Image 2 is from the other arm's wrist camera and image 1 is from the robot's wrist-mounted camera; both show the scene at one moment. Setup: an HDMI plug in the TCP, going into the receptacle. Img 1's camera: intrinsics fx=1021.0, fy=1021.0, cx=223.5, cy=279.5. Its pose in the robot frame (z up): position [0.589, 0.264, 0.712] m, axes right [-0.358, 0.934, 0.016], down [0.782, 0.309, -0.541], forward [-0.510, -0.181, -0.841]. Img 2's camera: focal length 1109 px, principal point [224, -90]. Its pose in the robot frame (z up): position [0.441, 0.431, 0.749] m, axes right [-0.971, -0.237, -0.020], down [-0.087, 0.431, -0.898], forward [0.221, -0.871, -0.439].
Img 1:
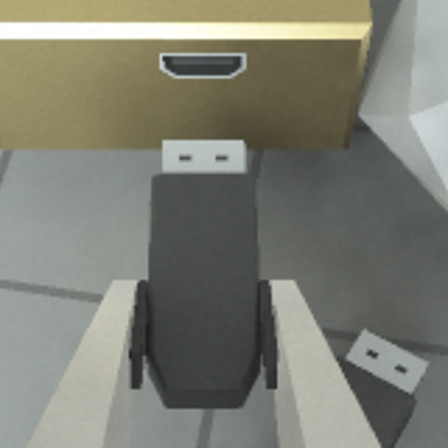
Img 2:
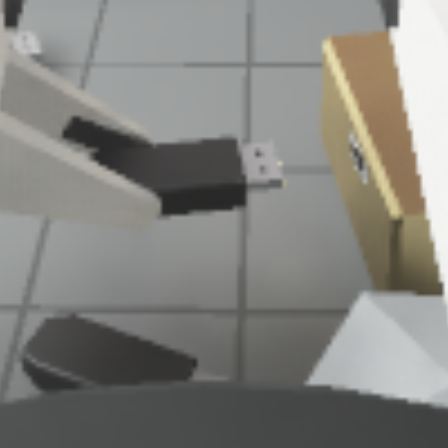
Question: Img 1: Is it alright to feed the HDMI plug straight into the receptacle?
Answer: Yes. It's lined up and straight, so guide it straight in.
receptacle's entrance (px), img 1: [202, 65]
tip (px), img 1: [203, 147]
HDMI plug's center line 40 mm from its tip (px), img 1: [203, 349]
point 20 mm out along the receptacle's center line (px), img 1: [203, 148]
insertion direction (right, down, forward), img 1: [-0.01, -0.84, 0.54]
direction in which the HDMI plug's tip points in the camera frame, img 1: [-0.01, -0.84, 0.54]
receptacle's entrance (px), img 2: [358, 159]
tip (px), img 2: [278, 167]
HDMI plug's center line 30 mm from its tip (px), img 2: [154, 180]
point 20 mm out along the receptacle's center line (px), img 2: [277, 167]
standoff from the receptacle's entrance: 19.9 mm
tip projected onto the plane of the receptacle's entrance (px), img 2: [358, 158]
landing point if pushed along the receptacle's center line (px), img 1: [203, 64]
